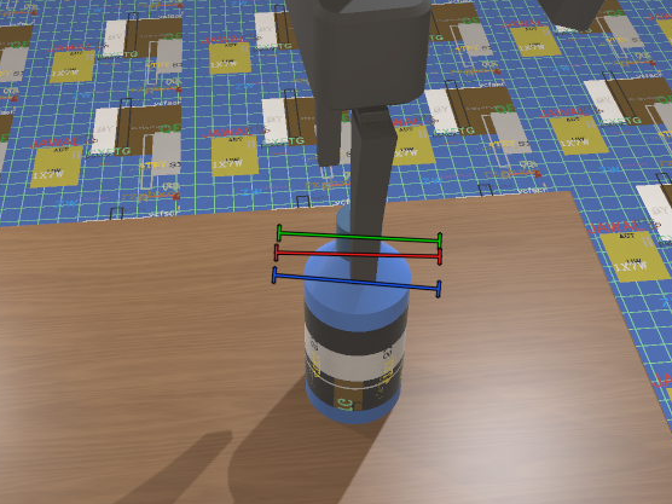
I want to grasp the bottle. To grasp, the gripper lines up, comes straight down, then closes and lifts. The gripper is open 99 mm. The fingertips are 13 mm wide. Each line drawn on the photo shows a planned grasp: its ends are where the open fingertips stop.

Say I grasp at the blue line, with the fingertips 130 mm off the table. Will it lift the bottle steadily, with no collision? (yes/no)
no
